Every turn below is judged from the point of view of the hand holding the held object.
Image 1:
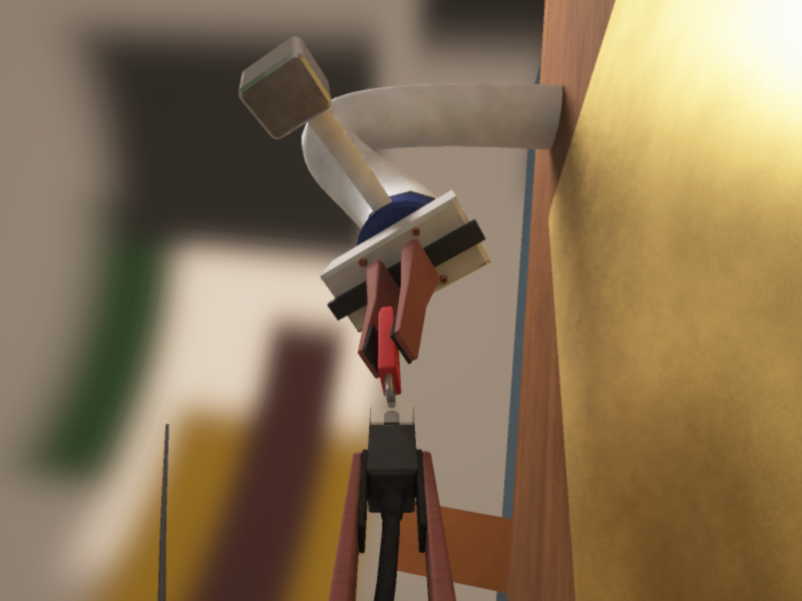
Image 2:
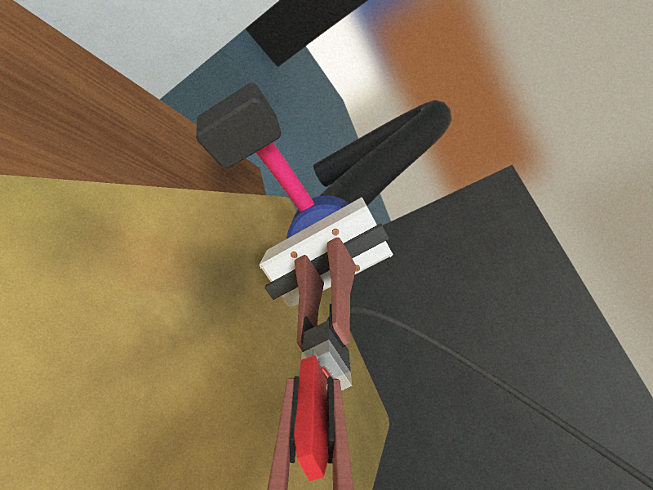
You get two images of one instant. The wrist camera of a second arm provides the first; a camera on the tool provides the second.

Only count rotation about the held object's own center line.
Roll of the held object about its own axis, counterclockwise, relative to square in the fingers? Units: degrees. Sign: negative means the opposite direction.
23
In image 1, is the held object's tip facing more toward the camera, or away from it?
toward
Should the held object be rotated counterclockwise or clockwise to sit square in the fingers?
clockwise
